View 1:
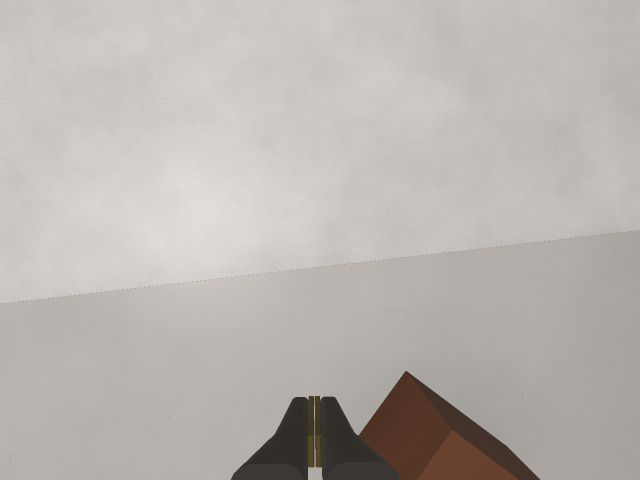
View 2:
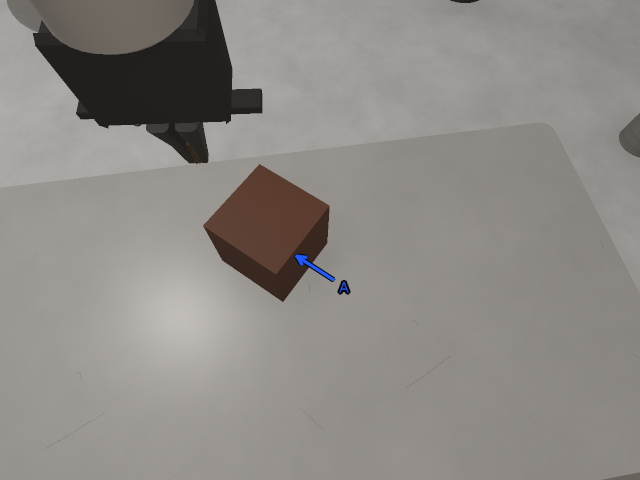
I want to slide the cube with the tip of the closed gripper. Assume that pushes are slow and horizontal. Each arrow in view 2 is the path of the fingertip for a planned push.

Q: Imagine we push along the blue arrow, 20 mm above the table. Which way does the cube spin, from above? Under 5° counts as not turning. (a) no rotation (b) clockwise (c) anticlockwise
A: a
